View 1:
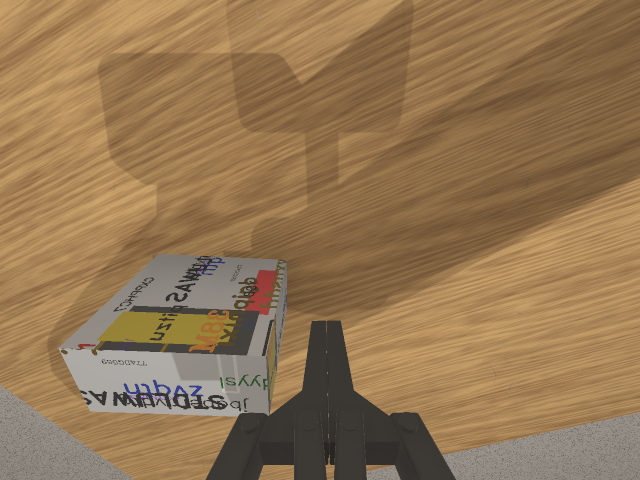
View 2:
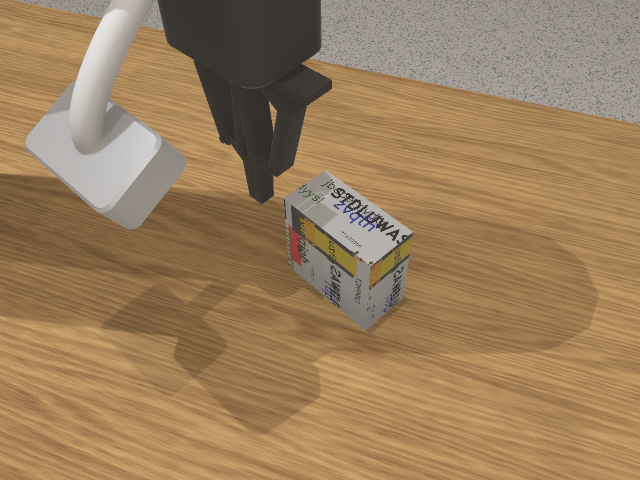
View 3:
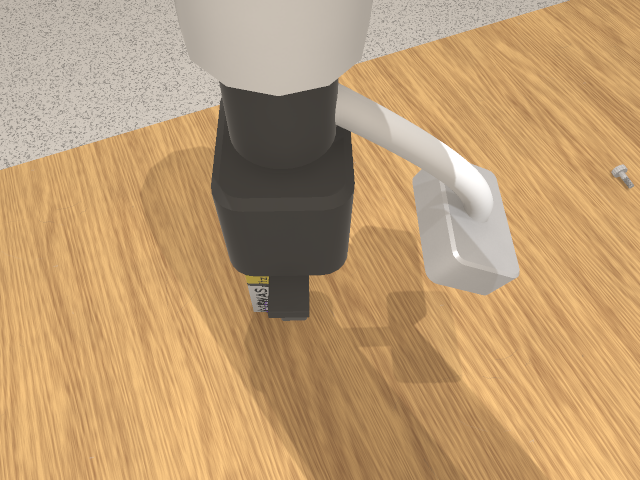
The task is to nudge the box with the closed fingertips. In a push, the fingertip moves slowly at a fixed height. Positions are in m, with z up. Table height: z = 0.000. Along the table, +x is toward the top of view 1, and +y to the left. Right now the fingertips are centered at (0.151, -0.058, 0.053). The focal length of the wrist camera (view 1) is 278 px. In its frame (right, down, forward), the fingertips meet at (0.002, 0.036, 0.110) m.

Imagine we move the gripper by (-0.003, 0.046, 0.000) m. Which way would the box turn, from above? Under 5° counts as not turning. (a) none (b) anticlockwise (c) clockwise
b

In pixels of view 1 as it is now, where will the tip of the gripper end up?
(211, 336)

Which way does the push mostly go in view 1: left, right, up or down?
left

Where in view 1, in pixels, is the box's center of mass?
(205, 322)
